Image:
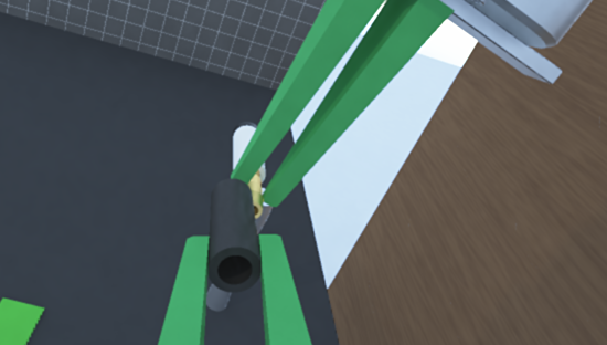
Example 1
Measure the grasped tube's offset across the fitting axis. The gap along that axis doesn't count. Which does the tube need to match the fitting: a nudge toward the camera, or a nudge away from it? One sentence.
It needs a nudge away from the camera.
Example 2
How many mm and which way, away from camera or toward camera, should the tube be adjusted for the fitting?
7.6 mm away from the camera.
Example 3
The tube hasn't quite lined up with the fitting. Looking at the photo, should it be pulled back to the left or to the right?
It should be pulled back to the right.
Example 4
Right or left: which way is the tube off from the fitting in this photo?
It's off to the left.
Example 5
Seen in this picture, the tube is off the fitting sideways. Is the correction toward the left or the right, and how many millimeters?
Toward the right, 7.2 mm
